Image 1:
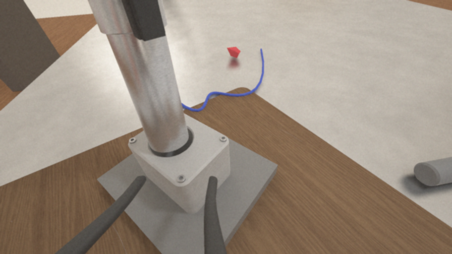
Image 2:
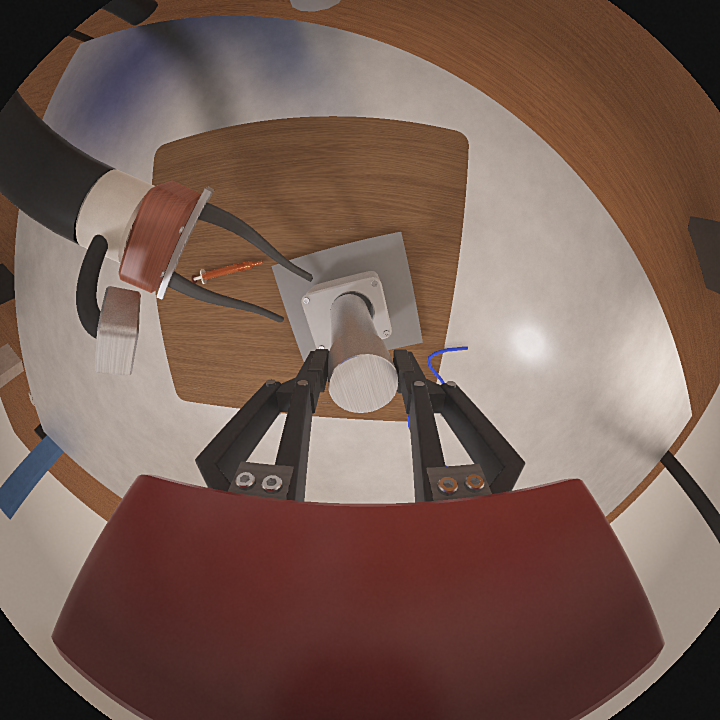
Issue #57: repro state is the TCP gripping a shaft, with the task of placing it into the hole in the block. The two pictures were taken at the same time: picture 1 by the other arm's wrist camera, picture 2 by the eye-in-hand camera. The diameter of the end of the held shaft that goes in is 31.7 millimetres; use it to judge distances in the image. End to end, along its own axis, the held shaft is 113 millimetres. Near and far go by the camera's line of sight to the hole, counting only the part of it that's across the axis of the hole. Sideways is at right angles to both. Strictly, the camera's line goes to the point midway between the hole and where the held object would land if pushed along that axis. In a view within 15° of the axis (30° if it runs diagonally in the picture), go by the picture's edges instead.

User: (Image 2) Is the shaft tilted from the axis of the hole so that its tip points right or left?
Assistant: Left

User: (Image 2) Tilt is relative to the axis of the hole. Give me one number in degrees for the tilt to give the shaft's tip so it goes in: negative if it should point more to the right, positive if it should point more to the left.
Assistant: -7°

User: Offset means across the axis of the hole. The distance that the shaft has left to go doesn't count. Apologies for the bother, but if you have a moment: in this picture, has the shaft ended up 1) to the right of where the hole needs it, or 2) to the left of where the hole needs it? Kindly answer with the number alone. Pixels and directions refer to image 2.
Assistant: 2

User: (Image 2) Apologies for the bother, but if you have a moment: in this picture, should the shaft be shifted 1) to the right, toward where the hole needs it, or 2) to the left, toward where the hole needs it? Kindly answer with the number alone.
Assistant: 1

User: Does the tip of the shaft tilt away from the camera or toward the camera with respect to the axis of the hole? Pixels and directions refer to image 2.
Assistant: Toward

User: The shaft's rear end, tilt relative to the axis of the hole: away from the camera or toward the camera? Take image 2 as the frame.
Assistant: Away

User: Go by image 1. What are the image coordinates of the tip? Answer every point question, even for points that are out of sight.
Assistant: [170, 140]

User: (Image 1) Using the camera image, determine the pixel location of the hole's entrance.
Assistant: [171, 139]

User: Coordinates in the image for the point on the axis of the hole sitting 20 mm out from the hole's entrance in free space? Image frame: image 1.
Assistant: [165, 121]

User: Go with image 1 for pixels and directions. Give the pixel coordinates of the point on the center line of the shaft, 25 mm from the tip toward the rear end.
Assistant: [162, 115]

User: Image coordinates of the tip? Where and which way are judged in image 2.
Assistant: [348, 311]

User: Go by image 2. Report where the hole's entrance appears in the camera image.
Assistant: [352, 312]

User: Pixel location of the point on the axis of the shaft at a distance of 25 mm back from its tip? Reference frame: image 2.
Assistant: [350, 321]

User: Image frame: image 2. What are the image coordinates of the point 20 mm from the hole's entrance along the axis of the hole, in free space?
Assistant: [351, 319]

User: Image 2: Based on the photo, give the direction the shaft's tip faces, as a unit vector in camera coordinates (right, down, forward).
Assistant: [-0.10, -0.49, 0.87]

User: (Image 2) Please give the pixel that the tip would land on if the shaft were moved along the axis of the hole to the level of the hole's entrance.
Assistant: [348, 310]

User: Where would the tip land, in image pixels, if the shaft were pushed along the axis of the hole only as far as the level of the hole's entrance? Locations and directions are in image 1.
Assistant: [170, 142]
